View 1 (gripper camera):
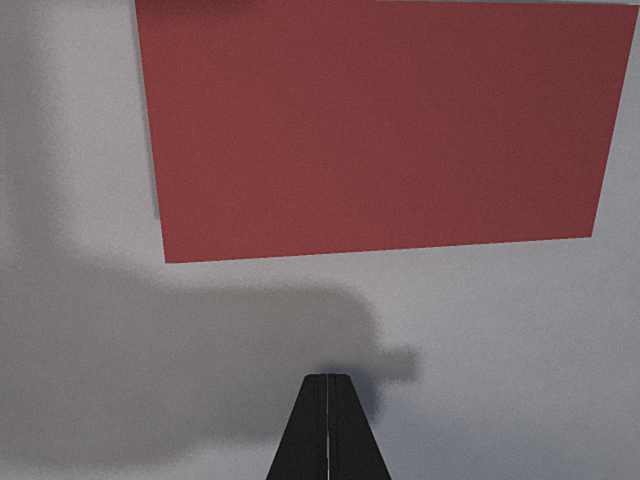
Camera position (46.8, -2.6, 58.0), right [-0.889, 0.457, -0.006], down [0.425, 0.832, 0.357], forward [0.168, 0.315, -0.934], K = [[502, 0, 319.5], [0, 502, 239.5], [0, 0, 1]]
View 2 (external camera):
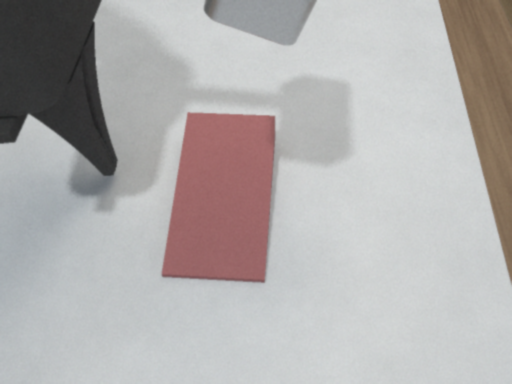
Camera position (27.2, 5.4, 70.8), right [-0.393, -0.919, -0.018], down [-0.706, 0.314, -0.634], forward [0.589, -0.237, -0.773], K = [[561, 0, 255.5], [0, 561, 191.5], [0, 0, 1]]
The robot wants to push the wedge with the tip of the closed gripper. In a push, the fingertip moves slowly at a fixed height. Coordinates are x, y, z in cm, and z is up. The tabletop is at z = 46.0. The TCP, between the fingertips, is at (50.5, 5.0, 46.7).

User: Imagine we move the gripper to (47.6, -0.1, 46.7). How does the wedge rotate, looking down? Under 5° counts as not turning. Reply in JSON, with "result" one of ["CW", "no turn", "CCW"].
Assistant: {"result": "no turn"}

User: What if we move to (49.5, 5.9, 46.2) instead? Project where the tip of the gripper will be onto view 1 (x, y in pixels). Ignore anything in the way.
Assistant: (375, 383)

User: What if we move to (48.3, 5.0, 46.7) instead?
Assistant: (403, 351)

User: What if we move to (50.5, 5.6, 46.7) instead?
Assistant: (338, 399)

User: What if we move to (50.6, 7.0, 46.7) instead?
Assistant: (356, 433)
